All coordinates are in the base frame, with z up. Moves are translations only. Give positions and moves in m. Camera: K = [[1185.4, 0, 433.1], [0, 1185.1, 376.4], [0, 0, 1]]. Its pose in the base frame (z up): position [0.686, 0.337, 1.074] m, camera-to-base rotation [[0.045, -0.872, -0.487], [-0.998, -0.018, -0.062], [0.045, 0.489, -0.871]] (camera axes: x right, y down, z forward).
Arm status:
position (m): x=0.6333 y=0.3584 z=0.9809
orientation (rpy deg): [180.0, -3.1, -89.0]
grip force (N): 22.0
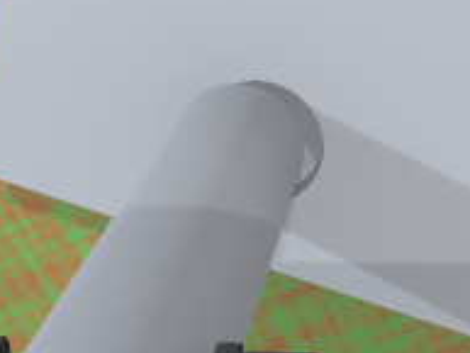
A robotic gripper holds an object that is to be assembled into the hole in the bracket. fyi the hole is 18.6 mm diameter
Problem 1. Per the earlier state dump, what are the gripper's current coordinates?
x=0.6333 y=0.3584 z=0.9809
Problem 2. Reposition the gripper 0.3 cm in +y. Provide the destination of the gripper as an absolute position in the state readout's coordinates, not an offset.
x=0.6333 y=0.3614 z=0.9809
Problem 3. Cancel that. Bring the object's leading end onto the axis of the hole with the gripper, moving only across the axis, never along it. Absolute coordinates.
x=0.6329 y=0.3560 z=0.9809
